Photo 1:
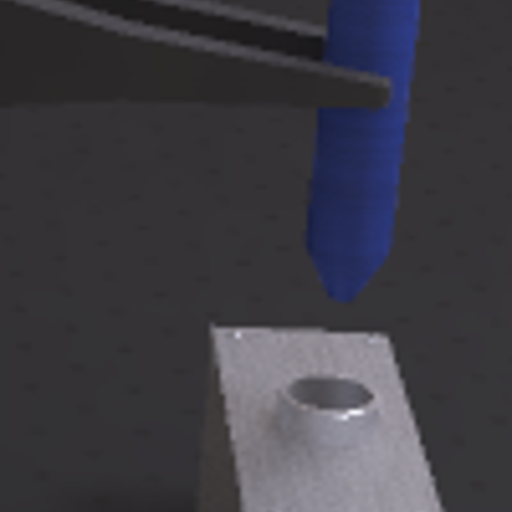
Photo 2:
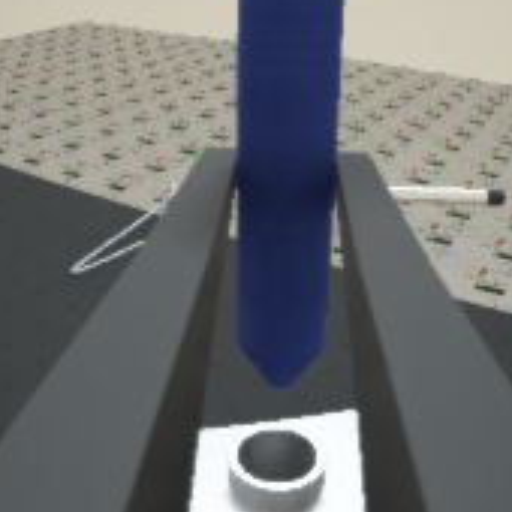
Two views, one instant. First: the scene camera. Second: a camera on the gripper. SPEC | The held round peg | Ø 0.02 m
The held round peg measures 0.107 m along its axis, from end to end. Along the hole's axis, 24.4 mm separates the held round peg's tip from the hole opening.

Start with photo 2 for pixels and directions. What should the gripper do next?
It's lined up and straight, so guide it straight in.
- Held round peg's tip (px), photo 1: (341, 297)
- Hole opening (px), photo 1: (330, 393)
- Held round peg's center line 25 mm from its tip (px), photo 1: (353, 193)
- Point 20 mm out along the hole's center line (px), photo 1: (338, 314)
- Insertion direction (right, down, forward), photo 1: [-0.07, 0.84, 0.54]
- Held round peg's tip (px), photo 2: (280, 380)
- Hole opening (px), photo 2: (277, 455)
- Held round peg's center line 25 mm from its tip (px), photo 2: (282, 290)
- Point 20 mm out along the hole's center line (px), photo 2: (279, 395)
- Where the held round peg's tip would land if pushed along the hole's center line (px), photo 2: (277, 454)
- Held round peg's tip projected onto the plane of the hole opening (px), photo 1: (330, 393)
